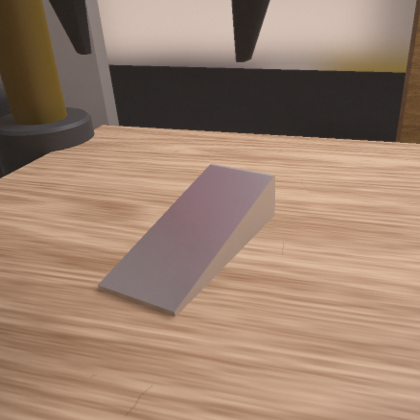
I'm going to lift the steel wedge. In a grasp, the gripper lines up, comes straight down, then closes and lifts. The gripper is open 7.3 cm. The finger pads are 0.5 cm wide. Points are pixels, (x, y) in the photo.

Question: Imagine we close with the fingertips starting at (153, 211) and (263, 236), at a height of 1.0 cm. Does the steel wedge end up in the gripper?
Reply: Yes
